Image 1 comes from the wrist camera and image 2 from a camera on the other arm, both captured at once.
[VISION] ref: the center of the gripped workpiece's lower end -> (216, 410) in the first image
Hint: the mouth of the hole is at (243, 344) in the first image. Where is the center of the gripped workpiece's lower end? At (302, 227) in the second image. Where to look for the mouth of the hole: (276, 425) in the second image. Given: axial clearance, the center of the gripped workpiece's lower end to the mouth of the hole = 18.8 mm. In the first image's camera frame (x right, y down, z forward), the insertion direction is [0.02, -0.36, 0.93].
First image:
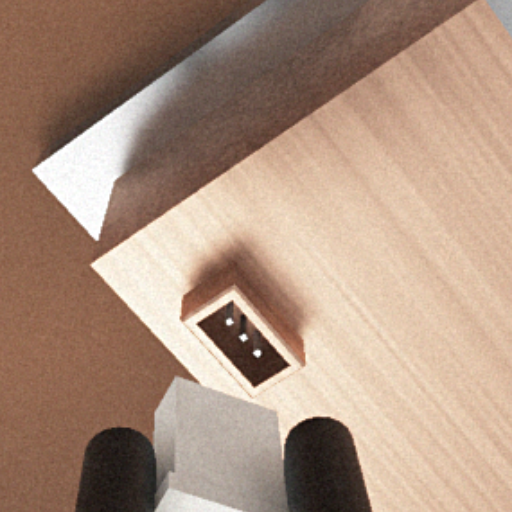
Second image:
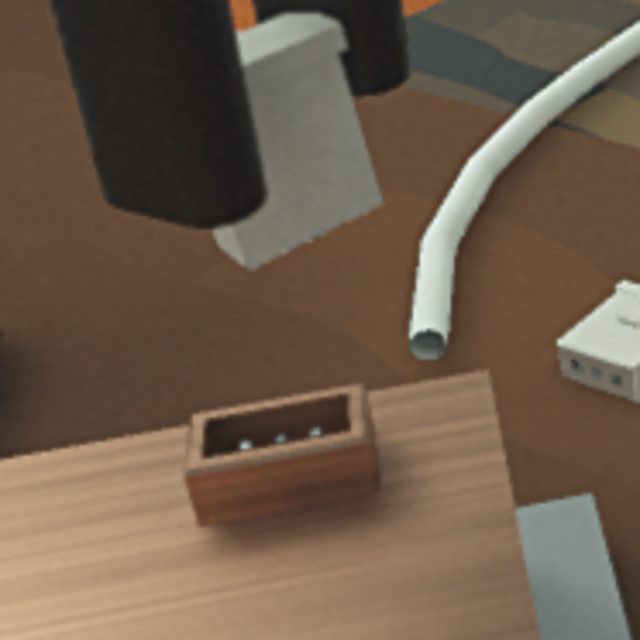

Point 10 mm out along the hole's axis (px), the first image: (243, 396)

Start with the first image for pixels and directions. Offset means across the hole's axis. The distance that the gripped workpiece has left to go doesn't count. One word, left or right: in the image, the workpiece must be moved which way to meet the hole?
right

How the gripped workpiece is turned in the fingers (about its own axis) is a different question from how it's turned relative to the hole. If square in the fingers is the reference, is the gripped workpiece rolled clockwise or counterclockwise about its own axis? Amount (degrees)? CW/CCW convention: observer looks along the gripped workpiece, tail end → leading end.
28° clockwise
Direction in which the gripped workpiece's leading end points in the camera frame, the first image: [-0.04, -0.41, 0.91]
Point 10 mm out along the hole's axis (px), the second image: (251, 328)
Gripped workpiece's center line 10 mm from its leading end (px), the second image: (265, 116)
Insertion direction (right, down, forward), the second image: [0.09, 0.86, 0.50]
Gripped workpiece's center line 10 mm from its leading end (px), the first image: (219, 482)

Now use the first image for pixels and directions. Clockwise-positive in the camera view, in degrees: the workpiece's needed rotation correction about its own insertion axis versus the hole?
27°

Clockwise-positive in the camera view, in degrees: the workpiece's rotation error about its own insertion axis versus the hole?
-27°
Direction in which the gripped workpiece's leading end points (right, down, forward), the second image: [0.17, 0.84, 0.52]

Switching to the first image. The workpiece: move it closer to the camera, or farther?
Farther

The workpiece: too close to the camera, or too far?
Too close
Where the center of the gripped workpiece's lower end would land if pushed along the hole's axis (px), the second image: (346, 417)

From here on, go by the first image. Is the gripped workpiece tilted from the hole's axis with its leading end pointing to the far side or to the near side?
Near side

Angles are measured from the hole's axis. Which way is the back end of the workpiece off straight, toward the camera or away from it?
Away from the camera, by 3°.
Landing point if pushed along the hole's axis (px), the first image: (219, 309)
